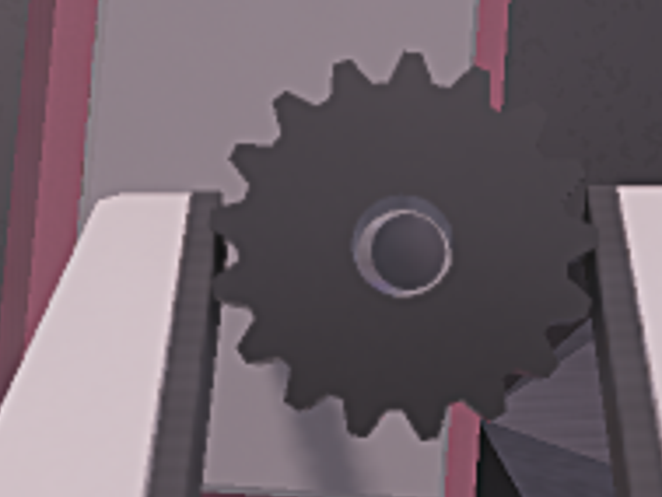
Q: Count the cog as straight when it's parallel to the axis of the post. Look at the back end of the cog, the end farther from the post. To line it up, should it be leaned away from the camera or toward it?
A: Away
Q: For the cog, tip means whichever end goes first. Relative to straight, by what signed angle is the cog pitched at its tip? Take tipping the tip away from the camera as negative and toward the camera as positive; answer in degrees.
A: -14°
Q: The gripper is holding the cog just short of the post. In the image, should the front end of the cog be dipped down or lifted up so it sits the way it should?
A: up
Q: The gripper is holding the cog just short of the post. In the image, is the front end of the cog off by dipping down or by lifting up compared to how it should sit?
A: down
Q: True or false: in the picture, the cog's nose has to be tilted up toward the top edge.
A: True
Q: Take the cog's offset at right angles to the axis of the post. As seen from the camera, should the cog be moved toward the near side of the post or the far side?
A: far
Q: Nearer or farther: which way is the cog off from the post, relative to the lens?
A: Nearer
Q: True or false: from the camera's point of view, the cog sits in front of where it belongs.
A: True
